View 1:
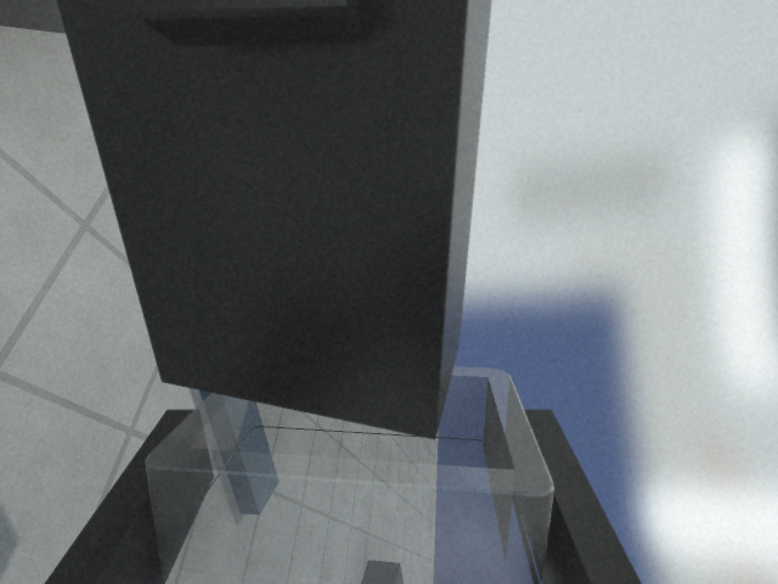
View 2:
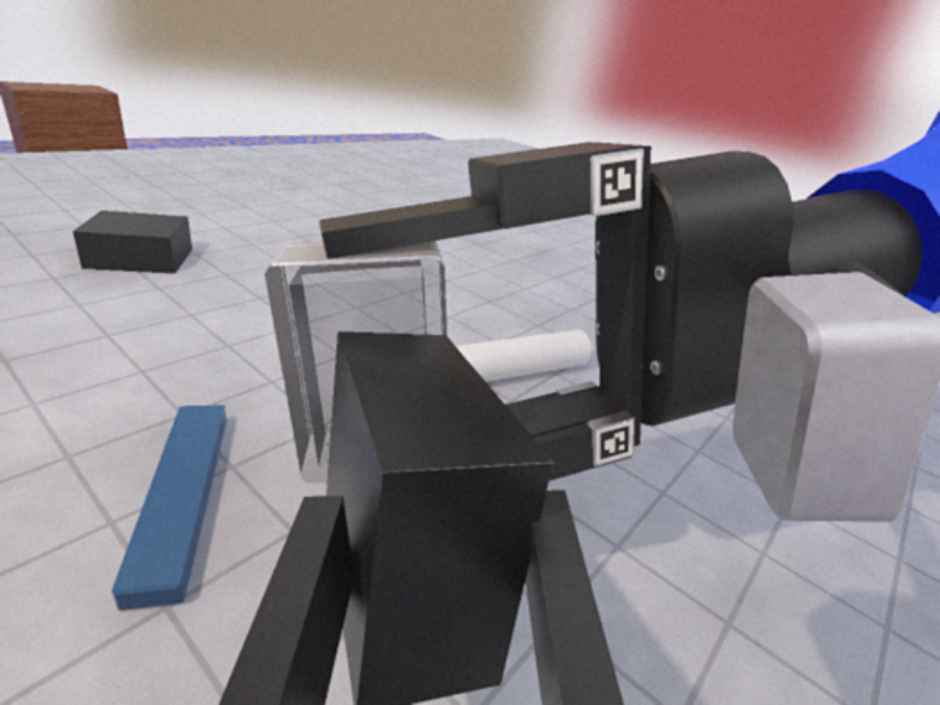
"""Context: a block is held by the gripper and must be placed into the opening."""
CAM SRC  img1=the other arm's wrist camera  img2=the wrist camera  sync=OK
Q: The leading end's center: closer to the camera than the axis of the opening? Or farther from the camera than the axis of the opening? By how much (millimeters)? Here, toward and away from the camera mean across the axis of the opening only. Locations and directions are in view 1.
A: 3 mm closer
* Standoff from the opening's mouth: 12 mm
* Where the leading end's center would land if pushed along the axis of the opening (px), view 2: (385, 400)
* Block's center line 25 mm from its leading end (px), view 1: (312, 248)
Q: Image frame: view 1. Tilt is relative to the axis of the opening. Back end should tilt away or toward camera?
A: away
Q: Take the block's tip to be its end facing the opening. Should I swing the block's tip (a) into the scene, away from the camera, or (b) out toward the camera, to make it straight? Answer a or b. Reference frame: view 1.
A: b
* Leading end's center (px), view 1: (321, 362)
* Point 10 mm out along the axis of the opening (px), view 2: (366, 394)
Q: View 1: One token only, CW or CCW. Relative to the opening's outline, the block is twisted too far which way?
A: CW
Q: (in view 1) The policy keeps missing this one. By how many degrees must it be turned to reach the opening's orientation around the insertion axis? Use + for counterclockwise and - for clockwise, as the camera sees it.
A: 11°
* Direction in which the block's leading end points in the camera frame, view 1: [-0.01, 0.90, 0.44]
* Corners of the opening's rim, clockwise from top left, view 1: (259, 365), (488, 377), (515, 469), (186, 447)
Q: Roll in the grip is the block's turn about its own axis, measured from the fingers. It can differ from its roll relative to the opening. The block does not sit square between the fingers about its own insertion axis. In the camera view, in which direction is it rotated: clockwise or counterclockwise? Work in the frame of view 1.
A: Clockwise
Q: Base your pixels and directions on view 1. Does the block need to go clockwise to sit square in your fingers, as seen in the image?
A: No
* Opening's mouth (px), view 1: (360, 407)
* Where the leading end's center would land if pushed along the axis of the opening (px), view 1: (322, 415)
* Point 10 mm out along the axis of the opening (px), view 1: (360, 365)
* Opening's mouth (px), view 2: (367, 378)
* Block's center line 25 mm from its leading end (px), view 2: (403, 469)
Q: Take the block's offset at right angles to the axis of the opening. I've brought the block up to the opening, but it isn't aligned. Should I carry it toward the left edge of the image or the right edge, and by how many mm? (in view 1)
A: The right edge, 8 mm
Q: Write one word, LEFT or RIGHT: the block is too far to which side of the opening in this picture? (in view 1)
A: LEFT
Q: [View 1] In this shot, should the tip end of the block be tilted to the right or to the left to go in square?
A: It should be tilted to the left.
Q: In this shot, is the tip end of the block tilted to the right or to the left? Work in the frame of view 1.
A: It's tilted to the right.
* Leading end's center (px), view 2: (384, 420)
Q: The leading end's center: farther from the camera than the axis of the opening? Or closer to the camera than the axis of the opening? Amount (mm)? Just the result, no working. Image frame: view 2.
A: 7 mm farther
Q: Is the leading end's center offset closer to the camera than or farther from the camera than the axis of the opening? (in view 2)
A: Farther
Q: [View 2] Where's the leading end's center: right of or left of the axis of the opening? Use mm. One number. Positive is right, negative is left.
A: 6
